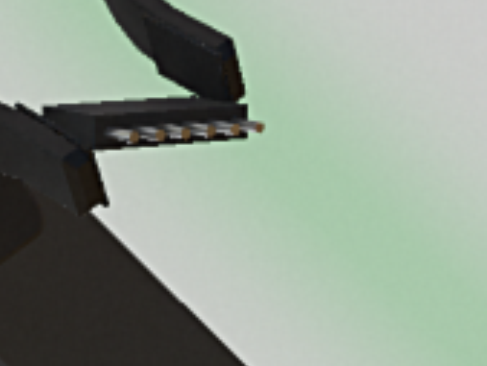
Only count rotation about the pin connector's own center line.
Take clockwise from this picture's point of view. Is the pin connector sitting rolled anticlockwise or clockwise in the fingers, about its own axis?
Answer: clockwise
